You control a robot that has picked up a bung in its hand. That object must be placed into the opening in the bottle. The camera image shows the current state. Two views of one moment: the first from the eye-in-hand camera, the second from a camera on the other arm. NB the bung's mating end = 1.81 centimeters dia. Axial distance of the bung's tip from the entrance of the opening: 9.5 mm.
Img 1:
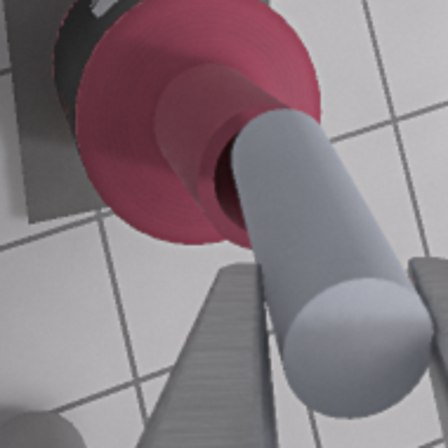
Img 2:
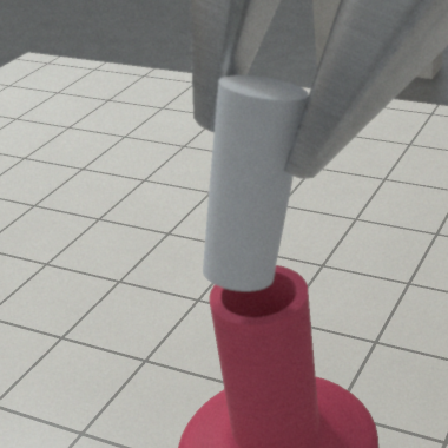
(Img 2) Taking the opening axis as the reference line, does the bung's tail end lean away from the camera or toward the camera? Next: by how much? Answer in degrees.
away, 9°

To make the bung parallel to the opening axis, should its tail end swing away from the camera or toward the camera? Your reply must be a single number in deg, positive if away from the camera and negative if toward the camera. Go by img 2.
-9

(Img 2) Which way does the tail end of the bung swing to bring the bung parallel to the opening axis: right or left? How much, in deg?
left, 14°

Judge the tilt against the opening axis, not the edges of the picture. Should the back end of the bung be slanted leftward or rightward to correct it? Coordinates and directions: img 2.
It should be slanted leftward.

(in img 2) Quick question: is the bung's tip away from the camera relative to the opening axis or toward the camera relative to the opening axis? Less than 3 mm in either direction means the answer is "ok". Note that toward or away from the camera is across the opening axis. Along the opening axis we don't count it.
toward

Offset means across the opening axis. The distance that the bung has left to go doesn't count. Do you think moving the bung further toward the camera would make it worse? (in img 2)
Yes

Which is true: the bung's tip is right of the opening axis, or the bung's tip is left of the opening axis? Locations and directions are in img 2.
left
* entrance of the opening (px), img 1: (265, 177)
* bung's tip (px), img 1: (280, 155)
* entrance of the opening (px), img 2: (258, 293)
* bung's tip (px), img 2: (238, 274)
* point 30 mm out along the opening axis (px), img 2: (245, 187)
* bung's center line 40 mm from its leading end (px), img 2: (261, 108)
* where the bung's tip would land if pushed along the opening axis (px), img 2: (242, 306)
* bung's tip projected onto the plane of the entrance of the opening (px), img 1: (265, 142)

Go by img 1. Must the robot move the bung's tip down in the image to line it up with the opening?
yes

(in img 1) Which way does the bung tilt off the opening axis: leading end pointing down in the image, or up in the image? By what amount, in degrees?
up, 16°
